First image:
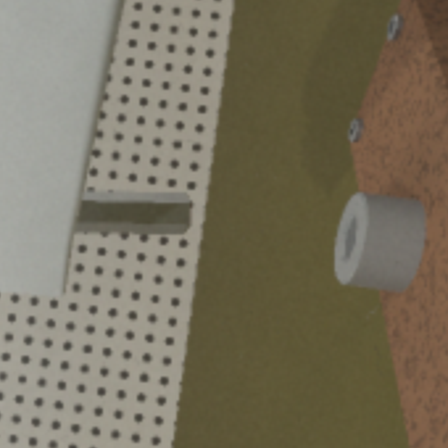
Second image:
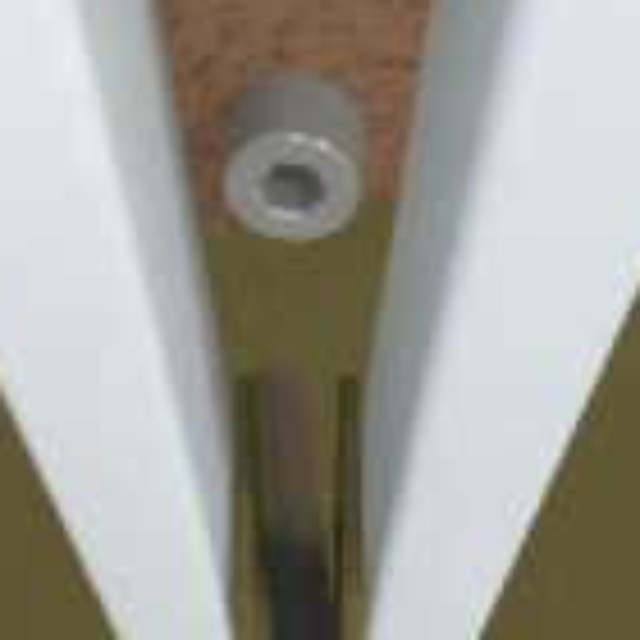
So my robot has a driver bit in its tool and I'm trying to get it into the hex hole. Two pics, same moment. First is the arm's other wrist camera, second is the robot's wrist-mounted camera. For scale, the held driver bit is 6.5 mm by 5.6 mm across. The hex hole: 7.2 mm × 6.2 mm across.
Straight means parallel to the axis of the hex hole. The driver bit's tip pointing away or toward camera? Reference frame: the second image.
away
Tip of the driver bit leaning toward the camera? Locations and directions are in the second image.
No
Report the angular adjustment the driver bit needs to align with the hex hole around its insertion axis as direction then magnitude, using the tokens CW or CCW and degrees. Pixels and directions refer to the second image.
CCW 21
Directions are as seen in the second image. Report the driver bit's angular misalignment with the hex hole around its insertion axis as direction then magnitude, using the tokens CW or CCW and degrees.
CW 21
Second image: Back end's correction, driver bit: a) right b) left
b
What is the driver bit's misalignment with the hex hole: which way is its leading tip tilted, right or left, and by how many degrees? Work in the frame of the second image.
Left, 9 degrees
